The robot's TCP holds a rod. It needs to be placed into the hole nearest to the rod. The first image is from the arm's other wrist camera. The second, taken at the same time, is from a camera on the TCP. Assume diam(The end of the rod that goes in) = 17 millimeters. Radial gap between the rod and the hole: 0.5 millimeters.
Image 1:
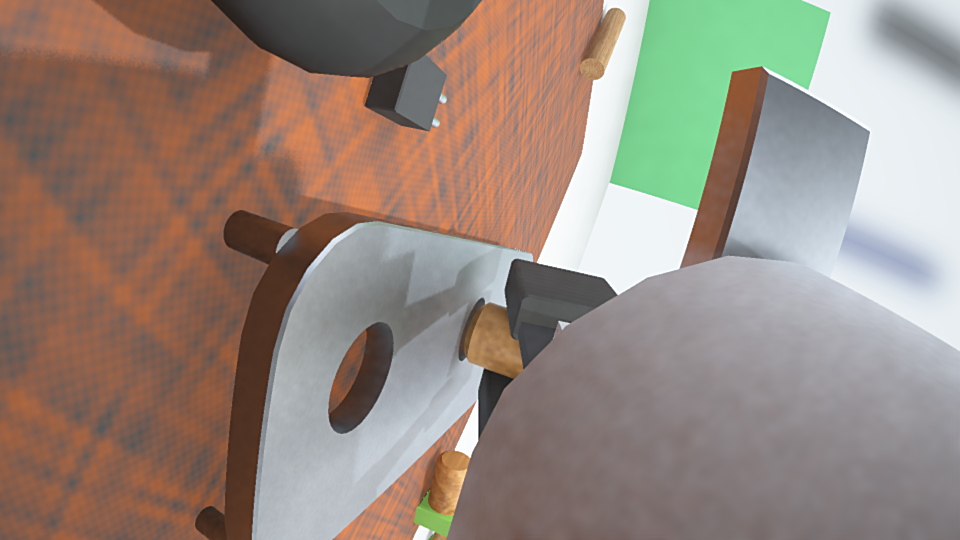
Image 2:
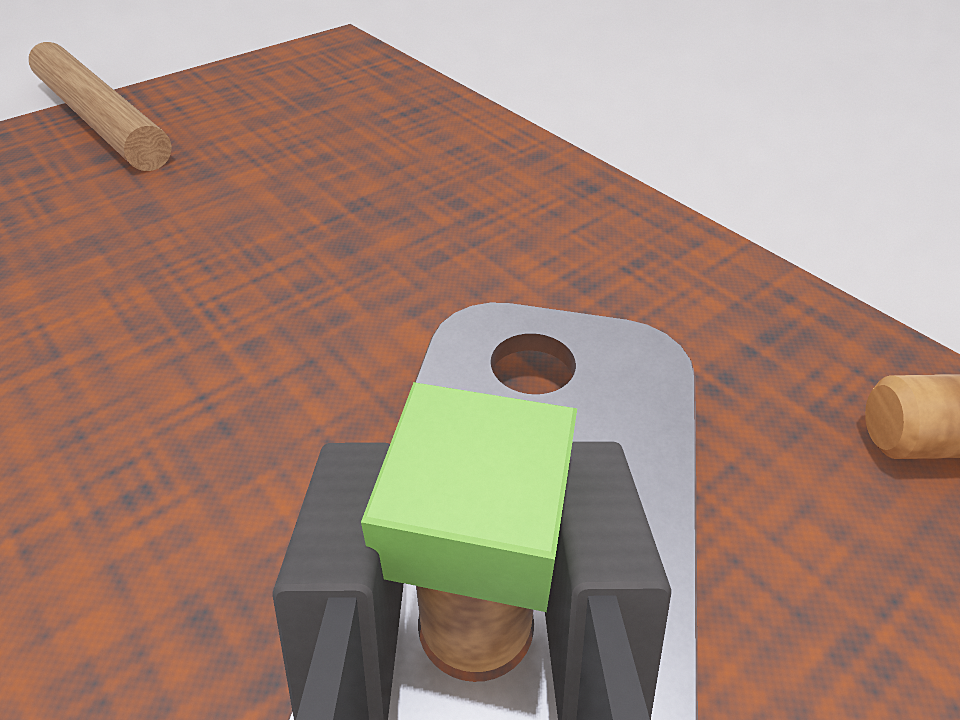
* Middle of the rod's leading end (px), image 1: [473, 330]
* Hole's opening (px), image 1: [472, 329]
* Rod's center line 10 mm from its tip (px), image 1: [509, 342]
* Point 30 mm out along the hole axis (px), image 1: [580, 366]
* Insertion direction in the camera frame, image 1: [-0.92, -0.30, 0.24]
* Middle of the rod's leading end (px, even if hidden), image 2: [476, 620]
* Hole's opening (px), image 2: [476, 621]
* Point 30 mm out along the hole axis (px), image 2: [476, 516]
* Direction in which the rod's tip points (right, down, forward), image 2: [0.00, 0.70, 0.71]
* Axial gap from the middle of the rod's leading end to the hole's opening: 0.5 mm
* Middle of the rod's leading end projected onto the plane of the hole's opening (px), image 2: [476, 621]
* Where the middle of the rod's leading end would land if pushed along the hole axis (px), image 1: [472, 329]

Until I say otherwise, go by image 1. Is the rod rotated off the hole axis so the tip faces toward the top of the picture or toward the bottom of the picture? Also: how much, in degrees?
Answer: 0.0°
